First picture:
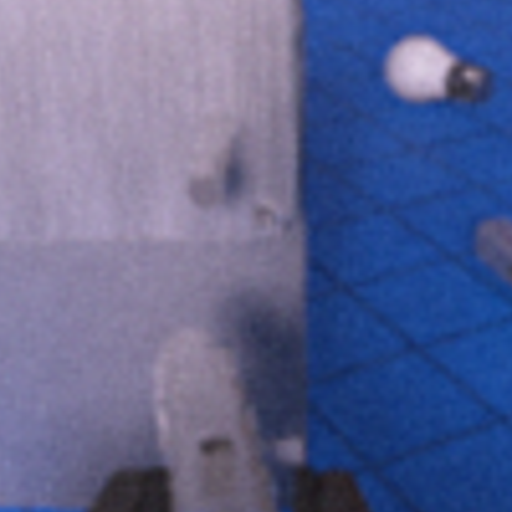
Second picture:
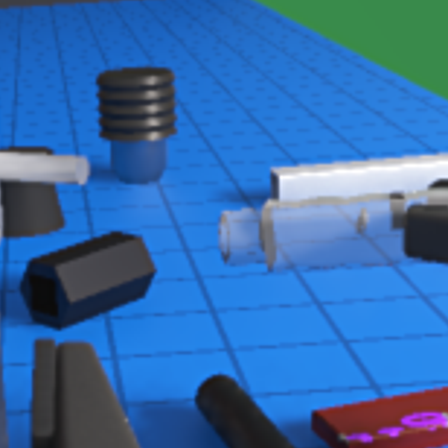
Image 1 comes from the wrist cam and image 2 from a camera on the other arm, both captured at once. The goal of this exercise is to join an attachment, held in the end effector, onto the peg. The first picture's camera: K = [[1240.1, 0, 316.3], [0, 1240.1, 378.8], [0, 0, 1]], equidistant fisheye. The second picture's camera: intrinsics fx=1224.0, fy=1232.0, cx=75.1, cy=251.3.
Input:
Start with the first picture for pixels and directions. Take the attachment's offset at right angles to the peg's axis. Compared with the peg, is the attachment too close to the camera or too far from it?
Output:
Too far
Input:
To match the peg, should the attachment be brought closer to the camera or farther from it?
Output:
Closer
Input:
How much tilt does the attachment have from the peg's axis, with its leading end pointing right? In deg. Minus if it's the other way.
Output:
-9
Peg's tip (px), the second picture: [82, 170]
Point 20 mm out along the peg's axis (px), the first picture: [194, 255]
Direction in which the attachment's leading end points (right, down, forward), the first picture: [-0.18, -0.46, 0.87]
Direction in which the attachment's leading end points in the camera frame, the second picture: [-0.94, 0.06, 0.33]
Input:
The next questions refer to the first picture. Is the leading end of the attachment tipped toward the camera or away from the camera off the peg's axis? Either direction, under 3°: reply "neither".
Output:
Away
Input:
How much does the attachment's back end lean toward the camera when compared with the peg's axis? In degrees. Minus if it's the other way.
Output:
7
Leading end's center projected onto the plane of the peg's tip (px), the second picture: [85, 226]
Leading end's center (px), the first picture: [193, 362]
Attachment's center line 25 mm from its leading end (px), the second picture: [362, 230]
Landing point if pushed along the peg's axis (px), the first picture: [209, 259]
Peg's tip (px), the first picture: [206, 192]
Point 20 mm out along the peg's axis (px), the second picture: [177, 176]
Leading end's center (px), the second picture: [224, 238]
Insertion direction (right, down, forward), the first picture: [0.00, -0.55, 0.83]
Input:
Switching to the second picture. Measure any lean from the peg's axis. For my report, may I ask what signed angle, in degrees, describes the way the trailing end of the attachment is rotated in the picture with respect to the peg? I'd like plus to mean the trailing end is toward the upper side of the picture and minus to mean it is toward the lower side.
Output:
+8°
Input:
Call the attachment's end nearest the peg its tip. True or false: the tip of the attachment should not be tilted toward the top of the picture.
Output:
False
